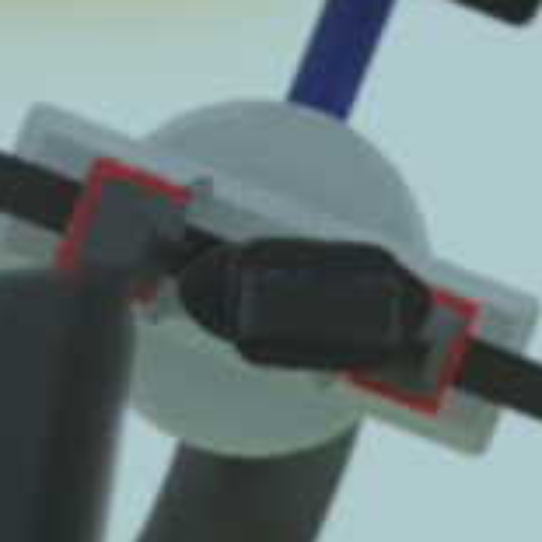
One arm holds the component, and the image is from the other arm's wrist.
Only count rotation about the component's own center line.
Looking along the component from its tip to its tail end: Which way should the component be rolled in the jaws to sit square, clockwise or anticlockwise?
clockwise
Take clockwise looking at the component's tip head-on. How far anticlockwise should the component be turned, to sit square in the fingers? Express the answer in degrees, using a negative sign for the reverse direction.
-18
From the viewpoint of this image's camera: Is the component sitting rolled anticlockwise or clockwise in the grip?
anticlockwise
